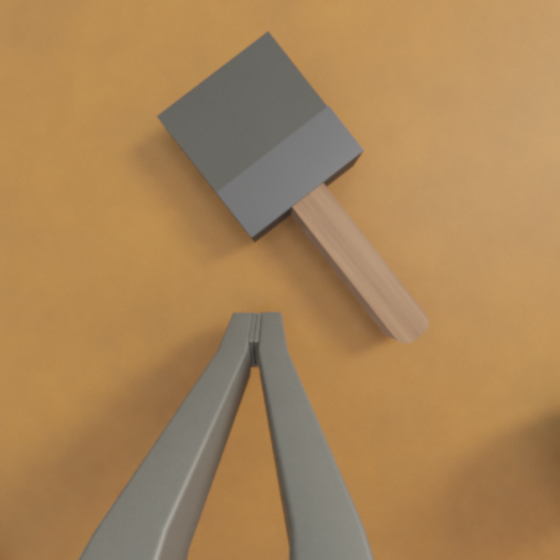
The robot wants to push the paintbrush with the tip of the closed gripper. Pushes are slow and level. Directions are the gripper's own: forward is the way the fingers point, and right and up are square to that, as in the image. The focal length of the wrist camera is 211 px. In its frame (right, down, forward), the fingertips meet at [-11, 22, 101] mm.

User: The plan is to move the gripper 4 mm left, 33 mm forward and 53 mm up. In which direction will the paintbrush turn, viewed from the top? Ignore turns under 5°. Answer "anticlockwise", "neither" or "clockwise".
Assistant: clockwise

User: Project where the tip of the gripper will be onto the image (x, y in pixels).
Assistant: [247, 196]
